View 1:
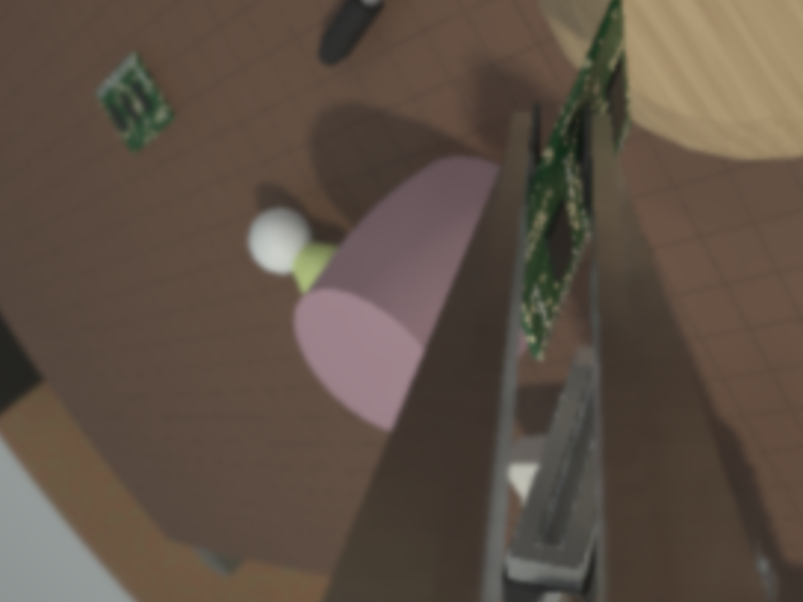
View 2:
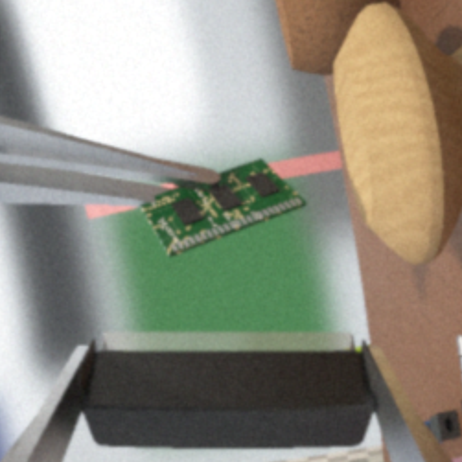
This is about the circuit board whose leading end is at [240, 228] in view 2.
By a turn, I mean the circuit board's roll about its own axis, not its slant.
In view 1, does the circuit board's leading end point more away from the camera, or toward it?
away
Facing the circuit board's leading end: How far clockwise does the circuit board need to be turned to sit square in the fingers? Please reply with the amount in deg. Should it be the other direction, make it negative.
18.4
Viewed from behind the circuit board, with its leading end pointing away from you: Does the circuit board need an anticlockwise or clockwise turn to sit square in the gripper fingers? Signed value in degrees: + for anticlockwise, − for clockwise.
18.4
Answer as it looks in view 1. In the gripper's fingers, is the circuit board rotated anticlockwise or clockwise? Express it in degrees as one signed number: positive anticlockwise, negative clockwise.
-18.4
